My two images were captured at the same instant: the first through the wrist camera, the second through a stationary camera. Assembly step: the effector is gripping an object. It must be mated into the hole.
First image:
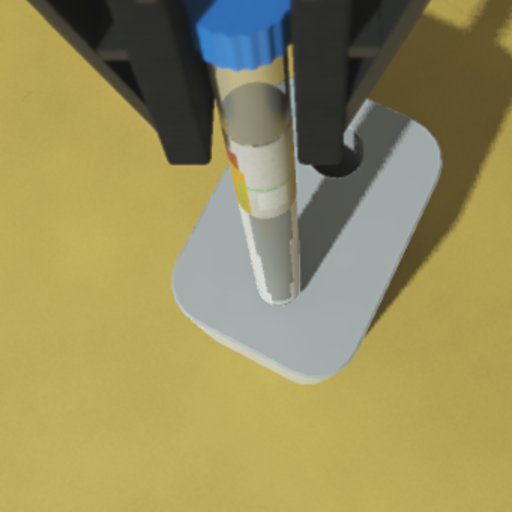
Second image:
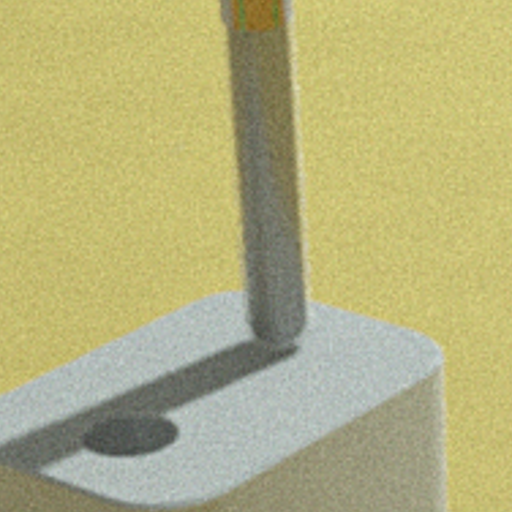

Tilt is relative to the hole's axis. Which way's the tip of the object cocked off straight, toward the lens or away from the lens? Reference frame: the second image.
Away
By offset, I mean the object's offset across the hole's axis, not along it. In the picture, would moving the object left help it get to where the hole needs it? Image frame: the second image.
Yes
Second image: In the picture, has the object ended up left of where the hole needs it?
No
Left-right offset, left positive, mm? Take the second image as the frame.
-22 mm
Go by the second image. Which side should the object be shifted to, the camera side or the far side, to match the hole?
The camera side, 27 mm.
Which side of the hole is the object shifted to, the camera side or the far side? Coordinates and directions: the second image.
The far side, 27 mm.
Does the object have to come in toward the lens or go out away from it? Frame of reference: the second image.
in
